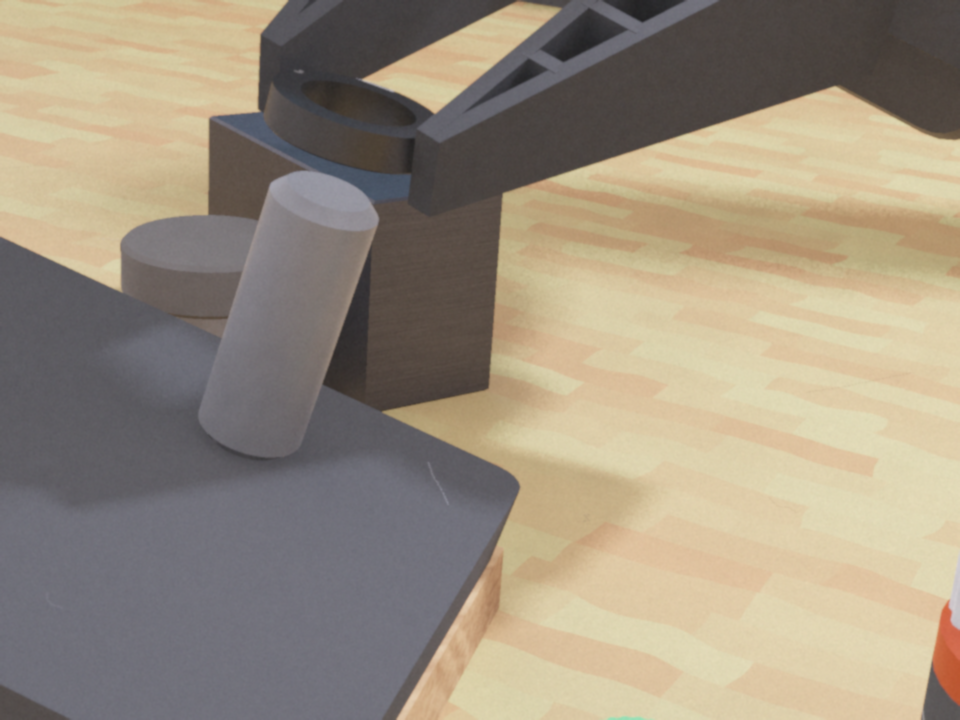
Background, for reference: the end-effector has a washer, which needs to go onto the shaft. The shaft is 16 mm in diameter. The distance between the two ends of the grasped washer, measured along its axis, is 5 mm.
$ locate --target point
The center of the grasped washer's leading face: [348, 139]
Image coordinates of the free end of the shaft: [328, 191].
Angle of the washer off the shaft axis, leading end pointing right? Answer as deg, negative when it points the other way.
3
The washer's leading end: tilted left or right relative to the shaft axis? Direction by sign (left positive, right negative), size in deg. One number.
-3
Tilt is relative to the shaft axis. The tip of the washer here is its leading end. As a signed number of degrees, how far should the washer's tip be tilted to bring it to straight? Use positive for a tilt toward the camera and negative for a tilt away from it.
-2°
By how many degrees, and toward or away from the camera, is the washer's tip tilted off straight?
2 degrees, toward the camera.
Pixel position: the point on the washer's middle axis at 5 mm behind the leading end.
[358, 105]
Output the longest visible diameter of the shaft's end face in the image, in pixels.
86
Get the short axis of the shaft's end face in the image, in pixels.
31
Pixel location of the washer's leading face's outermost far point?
[356, 116]
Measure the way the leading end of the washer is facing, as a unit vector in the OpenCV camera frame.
[-0.29, 0.88, 0.39]
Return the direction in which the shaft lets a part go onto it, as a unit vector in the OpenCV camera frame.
[-0.33, 0.85, 0.42]
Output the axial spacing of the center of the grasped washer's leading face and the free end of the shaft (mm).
7.9
